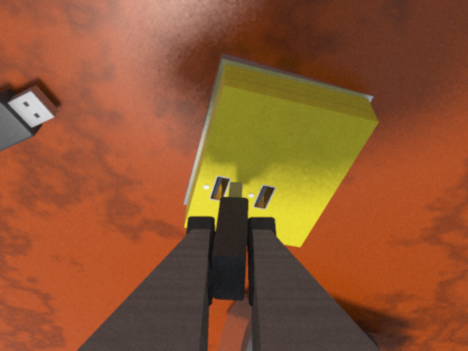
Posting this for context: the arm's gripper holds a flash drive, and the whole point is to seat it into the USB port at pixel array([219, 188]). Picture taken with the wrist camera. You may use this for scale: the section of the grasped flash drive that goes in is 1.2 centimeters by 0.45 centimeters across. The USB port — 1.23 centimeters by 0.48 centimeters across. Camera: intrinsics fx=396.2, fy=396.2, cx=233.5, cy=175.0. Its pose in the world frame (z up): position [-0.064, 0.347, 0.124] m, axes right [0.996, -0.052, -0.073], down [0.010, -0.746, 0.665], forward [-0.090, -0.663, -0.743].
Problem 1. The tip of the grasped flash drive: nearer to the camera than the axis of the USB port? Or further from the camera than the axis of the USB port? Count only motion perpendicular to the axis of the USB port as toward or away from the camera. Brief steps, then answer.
Leading end at (235, 195), USB port at (219, 188)
Gap along the axis ≈ 8.7 mm
Pushed straight in, it lands at (235, 178)
Its miss has a component of 10.6 px nearer to the camera
Scale that way ≈ 1.92 px/mm
Offset = 10.6 / 1.92 = 5.5 mm
Final answer: Nearer

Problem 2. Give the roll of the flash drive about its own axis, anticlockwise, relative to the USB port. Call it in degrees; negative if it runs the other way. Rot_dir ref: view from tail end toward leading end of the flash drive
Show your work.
Across its leading end, its midline runs from (229, 195) to (242, 195)
Matched to the USB port, that would run from (229, 194) to (242, 197)
So it's rolled about 14° anticlockwise
Final answer: 14

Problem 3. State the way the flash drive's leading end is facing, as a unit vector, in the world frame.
[-0.02, -0.14, -0.99]

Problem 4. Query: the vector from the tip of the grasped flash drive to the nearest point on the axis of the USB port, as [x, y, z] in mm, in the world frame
[-6.3, -5.0, 0.3]

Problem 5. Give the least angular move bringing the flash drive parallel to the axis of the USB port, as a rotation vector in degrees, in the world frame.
[9, 3, -1]

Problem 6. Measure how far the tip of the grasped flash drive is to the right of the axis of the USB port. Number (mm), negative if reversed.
5.9

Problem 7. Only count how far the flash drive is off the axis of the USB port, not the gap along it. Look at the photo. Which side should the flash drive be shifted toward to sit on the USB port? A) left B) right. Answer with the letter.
A

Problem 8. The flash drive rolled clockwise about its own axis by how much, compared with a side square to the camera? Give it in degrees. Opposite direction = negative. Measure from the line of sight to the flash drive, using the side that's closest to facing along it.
-3

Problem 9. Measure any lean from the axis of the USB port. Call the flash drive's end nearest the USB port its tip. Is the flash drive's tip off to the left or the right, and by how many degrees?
The right, 3°

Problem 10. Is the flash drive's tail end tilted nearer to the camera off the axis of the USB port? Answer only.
Yes

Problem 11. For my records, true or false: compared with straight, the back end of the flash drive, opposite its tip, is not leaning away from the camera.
True

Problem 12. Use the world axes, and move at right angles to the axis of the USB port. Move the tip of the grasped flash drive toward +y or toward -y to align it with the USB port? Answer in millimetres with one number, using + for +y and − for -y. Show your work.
Move to the right ≈ -5.9 mm, along [0.99, -0.08, -0.07]
Move further from the camera ≈ 5.5 mm, along [-0.08, -1.00, -0.02]
y: -5.9 × -0.08 + 5.5 × -1.0 = -5.0 mm
Final answer: -5.0

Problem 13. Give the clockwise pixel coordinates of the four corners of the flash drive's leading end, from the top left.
(229, 181), (242, 181), (241, 209), (229, 208)
